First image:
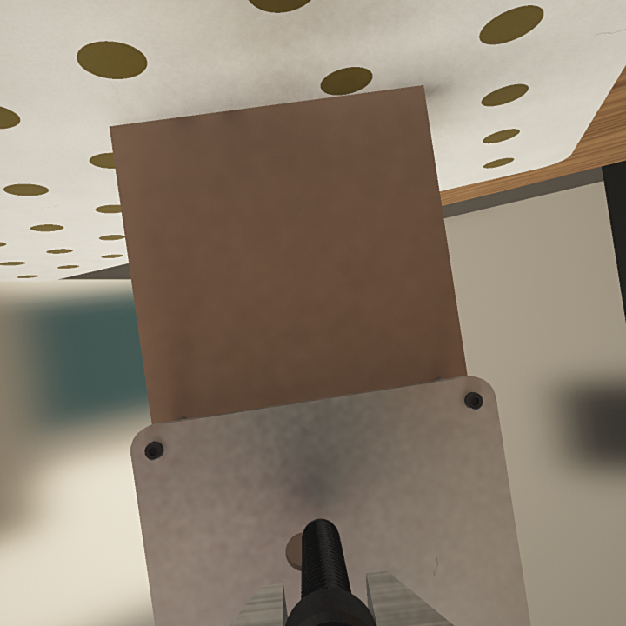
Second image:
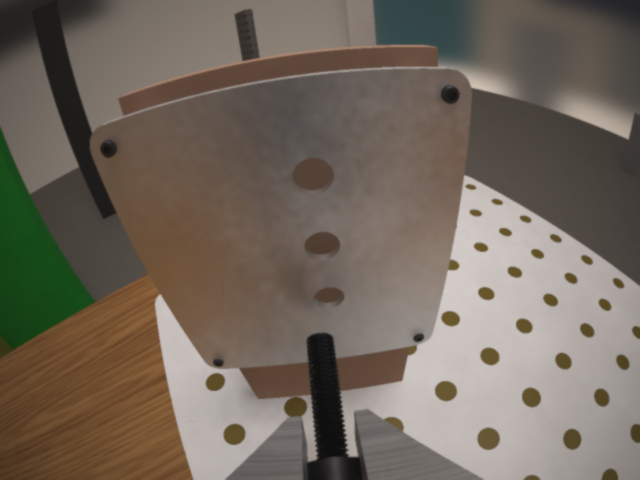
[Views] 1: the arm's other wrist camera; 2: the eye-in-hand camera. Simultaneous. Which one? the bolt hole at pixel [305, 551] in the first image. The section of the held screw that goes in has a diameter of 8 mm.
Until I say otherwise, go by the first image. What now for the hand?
Tilt the held screw's rear end 5° farther from the camera, pivoting on its tip. Move the held screw 3.5 mm left and 7.2 mm farther from the camera. Then slide it straight in.
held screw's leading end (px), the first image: (320, 537)
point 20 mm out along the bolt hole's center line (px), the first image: (306, 607)
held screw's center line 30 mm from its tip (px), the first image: (328, 618)
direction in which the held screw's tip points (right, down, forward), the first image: [-0.02, 0.11, 0.99]
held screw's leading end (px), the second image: (319, 339)
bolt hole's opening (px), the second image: (329, 298)
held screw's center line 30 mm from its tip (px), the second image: (331, 442)
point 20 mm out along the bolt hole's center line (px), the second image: (337, 357)
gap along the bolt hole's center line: 8.9 mm
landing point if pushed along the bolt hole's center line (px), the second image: (317, 315)
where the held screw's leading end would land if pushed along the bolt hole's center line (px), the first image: (318, 518)
